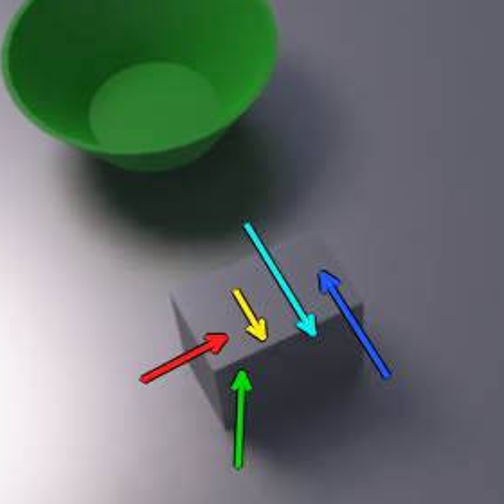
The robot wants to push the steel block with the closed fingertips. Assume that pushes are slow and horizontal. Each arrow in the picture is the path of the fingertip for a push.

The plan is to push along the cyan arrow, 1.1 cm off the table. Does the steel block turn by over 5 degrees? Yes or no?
Yes
